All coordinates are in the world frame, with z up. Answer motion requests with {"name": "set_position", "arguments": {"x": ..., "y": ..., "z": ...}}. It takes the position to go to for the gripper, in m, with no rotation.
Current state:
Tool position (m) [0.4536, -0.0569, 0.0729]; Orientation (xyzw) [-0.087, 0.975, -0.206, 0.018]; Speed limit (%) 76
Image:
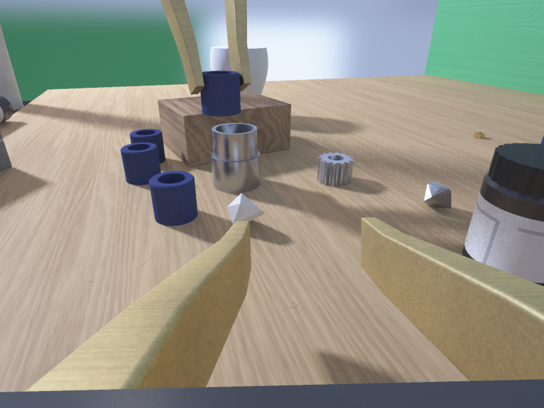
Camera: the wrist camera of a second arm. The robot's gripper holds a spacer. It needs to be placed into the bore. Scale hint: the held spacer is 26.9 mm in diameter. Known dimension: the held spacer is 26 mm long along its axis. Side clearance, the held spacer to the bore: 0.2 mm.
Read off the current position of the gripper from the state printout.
[0.4536, -0.0569, 0.0729]

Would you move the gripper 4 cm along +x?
{"name": "set_position", "arguments": {"x": 0.4936, "y": -0.0569, "z": 0.0729}}
